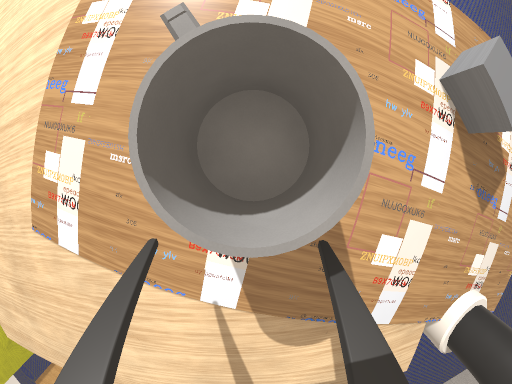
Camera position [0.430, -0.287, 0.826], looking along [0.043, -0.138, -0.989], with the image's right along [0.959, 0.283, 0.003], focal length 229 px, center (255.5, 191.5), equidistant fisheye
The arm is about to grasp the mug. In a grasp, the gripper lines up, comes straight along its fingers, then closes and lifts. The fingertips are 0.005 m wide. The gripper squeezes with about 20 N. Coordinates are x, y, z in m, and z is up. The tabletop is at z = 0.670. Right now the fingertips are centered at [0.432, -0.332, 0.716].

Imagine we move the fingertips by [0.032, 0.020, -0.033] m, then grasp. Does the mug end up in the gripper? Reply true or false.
false

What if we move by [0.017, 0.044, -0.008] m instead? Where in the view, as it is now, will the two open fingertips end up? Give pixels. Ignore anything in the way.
[208, 170] and [365, 171]

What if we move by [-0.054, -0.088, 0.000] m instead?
[86, 315] and [188, 337]

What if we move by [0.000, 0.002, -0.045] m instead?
[182, 217] and [302, 217]

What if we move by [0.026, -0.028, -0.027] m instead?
[203, 274] and [327, 273]

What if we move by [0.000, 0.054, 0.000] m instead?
[179, 143] and [350, 144]

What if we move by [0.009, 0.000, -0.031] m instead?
[188, 229] and [318, 229]

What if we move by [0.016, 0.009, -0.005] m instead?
[190, 233] and [347, 232]
